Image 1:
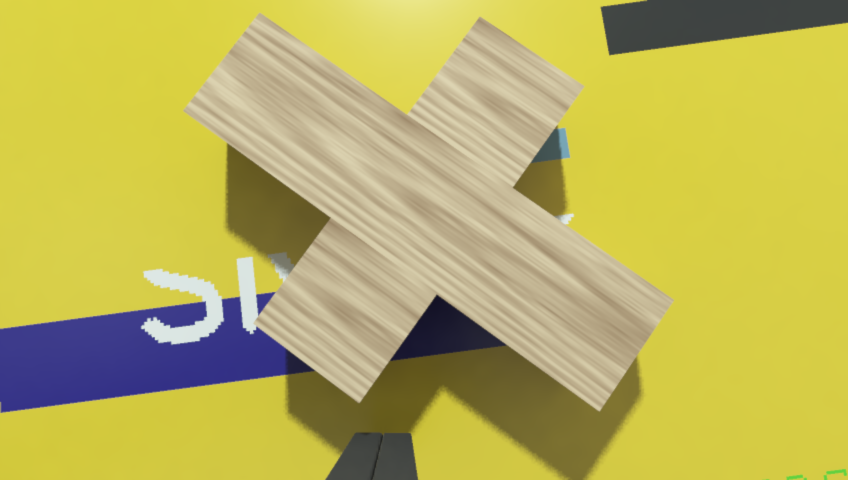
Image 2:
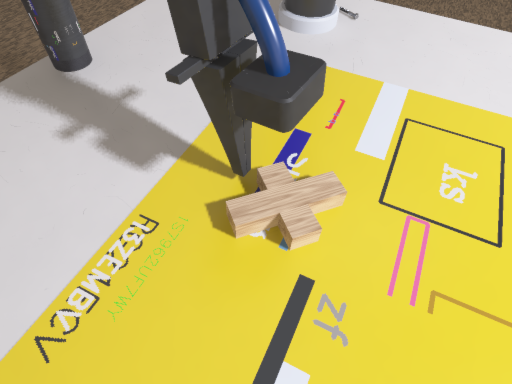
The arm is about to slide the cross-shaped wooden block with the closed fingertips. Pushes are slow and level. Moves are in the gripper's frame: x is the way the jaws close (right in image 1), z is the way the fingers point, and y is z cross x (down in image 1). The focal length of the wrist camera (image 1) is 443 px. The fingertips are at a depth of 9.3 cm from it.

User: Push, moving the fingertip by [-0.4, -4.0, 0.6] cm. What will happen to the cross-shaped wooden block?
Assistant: It slides, and turns clockwise by about 20° (seen from above).
